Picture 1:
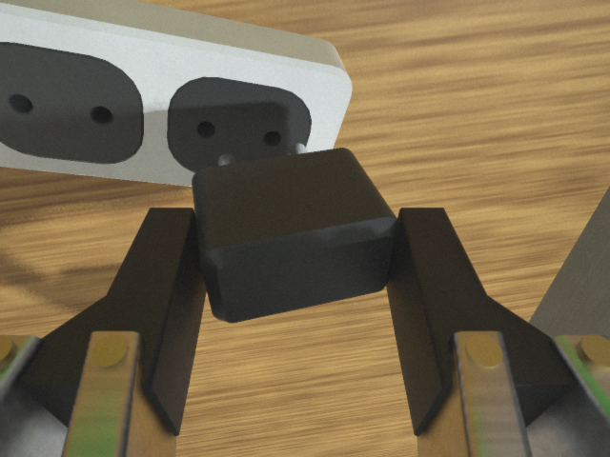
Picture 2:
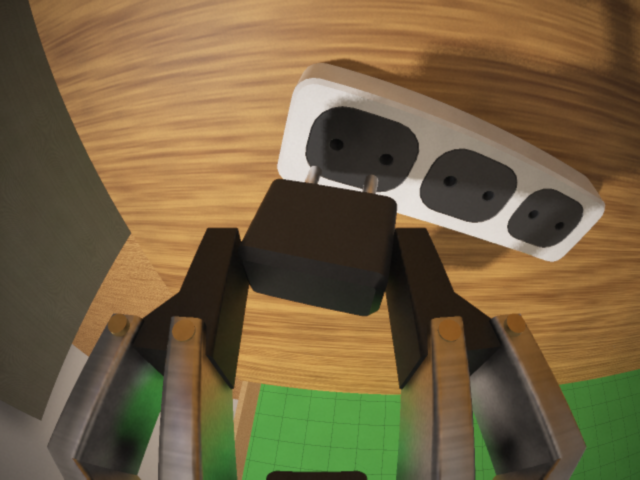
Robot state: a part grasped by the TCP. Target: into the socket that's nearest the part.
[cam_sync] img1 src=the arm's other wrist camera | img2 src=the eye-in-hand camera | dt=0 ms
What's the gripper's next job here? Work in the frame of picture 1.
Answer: Swing the part's tail end 7.3° left and 3.9° away from the camera, pivoting on its tip. Turn it 13.7° clockwise, as seen from its tail end. Move the part 5.7 mm left and 1.5 mm away from the camera. Then push it straight in.
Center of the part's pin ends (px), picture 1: (262, 154)
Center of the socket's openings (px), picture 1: (240, 134)
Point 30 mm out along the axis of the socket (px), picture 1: (243, 204)
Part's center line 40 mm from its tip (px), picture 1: (301, 260)
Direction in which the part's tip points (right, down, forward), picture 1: [-0.25, -0.63, 0.73]
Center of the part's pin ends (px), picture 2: (343, 174)
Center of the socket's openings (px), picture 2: (361, 152)
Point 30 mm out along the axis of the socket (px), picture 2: (360, 206)
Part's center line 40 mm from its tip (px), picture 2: (313, 272)
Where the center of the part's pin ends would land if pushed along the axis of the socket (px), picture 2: (345, 154)
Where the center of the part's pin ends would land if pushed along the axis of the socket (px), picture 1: (259, 129)
